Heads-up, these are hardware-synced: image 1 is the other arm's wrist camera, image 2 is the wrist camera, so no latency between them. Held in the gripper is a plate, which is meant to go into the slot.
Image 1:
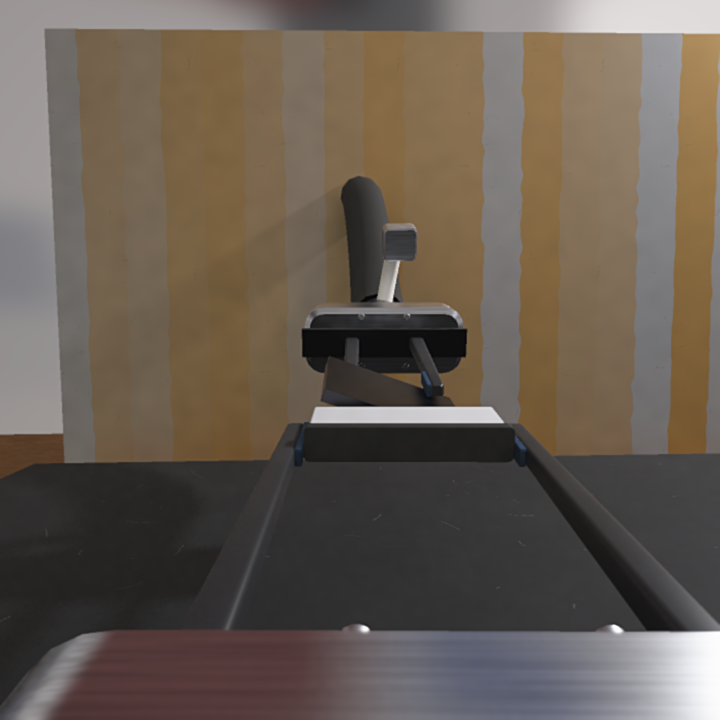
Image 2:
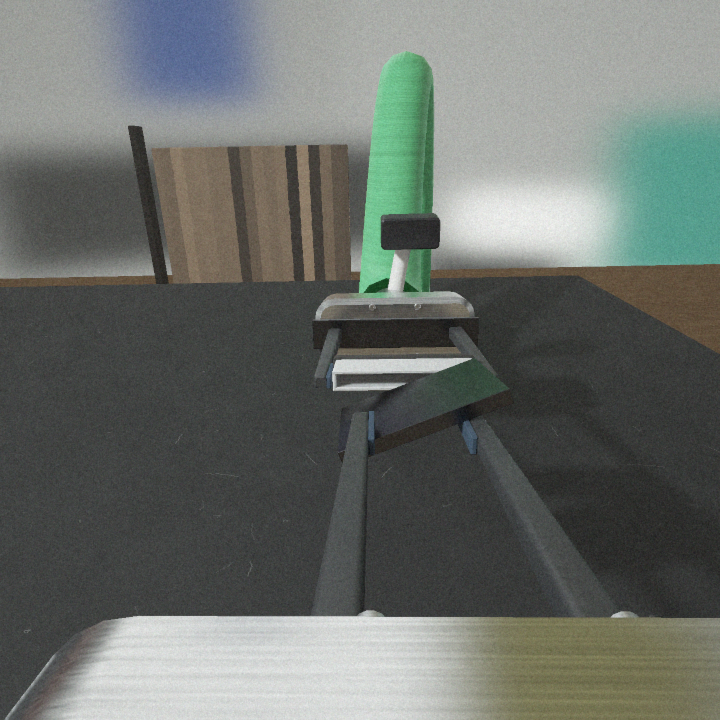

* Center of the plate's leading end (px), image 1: (399, 420)
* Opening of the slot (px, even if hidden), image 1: (403, 418)
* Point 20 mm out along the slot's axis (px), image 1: (399, 403)
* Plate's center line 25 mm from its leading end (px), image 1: (393, 400)
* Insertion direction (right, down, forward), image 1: [-0.01, 0.22, -0.98]
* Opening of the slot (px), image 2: (406, 380)
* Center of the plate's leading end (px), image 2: (409, 388)
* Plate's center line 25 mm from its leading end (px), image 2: (415, 404)
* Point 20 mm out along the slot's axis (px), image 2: (409, 393)
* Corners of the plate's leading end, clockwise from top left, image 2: (341, 408), (474, 357), (478, 369), (346, 419)
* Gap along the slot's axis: 5.3 mm
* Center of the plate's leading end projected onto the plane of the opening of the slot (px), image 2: (408, 385)
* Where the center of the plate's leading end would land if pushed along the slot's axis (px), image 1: (400, 424)
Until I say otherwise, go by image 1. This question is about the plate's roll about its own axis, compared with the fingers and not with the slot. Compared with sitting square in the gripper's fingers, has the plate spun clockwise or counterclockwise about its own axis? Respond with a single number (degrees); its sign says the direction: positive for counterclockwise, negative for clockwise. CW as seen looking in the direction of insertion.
20
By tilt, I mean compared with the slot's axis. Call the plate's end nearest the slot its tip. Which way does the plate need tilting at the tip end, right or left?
Left
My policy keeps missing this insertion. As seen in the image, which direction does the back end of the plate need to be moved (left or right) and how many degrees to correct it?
Right, 2 degrees
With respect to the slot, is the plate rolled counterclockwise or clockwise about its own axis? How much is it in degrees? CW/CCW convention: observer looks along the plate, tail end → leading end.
20° counterclockwise
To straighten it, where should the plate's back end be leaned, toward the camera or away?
It should be leaned away from the camera.
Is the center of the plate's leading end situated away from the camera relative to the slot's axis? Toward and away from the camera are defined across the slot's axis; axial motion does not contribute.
Yes
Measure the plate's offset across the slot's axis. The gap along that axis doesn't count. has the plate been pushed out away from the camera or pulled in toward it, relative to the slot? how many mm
pushed out away from the camera, 2.3 mm
